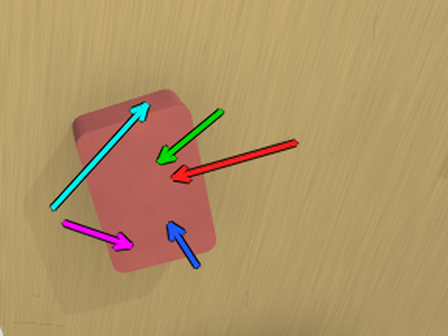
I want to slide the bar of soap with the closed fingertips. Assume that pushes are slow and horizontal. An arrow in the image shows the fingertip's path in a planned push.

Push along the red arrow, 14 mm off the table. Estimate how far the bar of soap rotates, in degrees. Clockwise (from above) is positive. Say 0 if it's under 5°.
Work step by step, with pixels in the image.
The push goes from (294, 143) to (174, 177).
In the image, it goes mostly left.
The center of mass is at (144, 184).
The push's line passes through the center of mass.
Pushing left, through the center of mass, slides it with almost no turn.
Answer: 0
